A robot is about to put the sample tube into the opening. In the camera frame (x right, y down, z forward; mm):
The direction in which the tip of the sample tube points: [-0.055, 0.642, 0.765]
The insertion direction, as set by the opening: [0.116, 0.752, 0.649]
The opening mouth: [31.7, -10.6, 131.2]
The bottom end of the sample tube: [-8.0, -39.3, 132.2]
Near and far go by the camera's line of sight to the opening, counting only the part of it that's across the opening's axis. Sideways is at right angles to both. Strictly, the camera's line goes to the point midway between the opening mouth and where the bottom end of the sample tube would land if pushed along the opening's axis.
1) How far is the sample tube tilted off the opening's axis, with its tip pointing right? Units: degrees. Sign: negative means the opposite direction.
-10.1

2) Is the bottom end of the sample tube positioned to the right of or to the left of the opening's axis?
left

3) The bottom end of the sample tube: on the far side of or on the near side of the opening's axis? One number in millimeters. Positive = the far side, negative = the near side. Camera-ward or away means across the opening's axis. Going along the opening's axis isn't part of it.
+18

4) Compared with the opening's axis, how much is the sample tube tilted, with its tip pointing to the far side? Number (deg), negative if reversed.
+9.0
